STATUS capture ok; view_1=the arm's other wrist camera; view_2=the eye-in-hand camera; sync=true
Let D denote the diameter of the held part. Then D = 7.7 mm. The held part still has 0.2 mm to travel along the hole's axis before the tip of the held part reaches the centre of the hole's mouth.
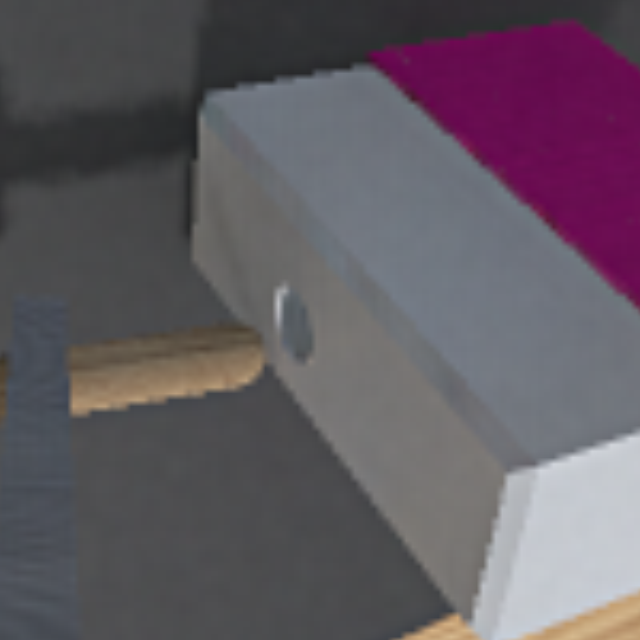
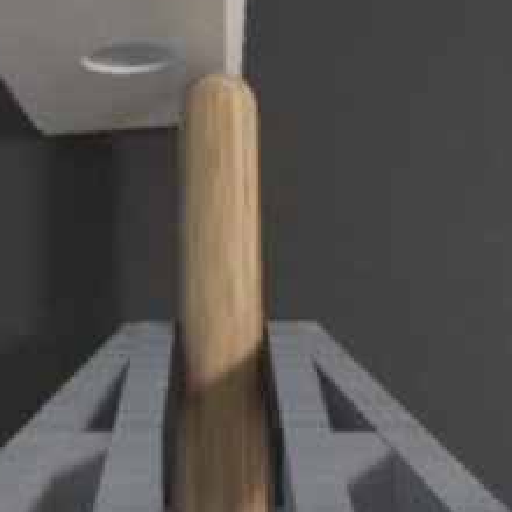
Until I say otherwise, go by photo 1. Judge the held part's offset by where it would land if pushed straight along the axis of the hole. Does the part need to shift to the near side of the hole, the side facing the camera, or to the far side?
near
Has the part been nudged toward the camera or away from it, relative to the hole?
Away from it
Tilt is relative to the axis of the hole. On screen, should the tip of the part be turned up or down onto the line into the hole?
up
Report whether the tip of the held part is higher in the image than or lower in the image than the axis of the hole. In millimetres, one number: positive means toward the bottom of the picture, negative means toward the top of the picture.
1.8
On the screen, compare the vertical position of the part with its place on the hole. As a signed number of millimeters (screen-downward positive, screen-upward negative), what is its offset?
+1.8 mm
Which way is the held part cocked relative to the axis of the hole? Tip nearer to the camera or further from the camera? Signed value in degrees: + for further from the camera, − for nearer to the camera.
1
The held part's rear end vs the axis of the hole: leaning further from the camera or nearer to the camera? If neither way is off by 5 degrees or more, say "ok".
ok
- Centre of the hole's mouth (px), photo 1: [293, 325]
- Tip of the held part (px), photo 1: [262, 349]
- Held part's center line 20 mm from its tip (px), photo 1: [105, 374]
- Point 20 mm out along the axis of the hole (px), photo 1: [130, 365]
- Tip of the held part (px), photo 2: [217, 73]
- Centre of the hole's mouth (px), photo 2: [130, 58]
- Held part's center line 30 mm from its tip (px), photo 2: [221, 386]
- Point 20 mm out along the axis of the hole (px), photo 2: [143, 271]
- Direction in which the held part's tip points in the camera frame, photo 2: [0.00, -0.95, 0.31]
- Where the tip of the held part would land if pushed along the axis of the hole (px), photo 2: [217, 71]
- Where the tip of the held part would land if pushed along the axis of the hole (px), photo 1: [263, 349]
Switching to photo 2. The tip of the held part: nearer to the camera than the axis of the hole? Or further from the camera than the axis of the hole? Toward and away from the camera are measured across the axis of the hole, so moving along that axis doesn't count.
Further
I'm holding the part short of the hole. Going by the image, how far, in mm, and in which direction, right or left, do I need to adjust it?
8.5 mm, left
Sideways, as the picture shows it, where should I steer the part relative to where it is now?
Further left
